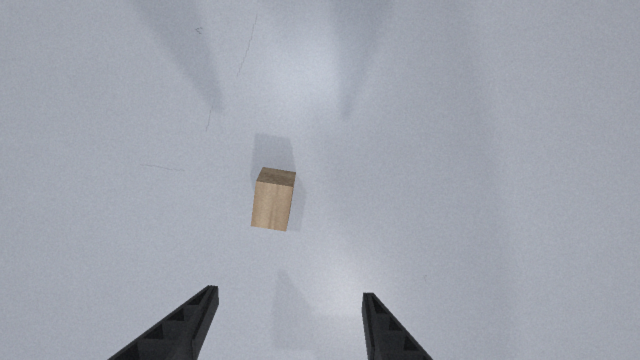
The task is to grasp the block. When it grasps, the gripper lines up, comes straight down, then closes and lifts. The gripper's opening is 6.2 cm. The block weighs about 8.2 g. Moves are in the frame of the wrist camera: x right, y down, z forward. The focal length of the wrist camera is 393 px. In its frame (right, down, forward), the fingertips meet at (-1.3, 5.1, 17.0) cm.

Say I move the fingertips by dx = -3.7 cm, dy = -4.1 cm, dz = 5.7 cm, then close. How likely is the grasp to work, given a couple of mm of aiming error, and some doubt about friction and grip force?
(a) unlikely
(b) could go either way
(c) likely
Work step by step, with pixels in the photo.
Open fingertips: (179, 195) and (286, 200)
Their height above the table: 1.3 cm
Way in: a finger hits the block at (287, 200).
Answer: a

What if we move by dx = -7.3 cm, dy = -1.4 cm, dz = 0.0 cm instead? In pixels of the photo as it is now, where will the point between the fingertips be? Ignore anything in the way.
(121, 264)

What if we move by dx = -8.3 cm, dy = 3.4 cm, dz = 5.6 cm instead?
(153, 328)

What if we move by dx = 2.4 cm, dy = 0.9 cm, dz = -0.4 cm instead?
(346, 322)

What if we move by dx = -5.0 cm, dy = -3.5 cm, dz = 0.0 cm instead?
(173, 218)
